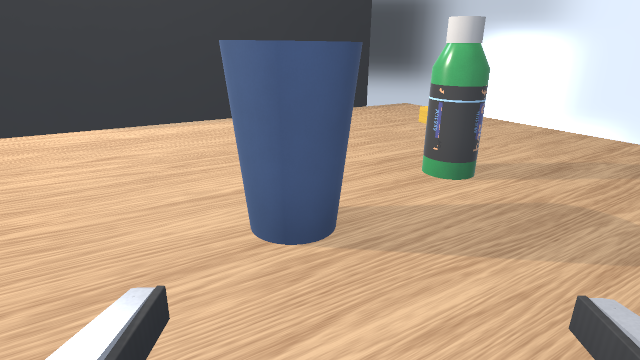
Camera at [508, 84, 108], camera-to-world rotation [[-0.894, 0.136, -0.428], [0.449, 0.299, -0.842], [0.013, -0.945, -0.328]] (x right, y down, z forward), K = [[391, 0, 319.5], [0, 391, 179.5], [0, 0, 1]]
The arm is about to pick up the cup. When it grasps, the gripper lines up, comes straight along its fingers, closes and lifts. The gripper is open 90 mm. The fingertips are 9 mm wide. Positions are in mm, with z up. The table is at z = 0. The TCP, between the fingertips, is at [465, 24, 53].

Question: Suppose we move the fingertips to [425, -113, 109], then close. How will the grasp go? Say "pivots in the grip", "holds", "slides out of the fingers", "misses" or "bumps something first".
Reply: holds
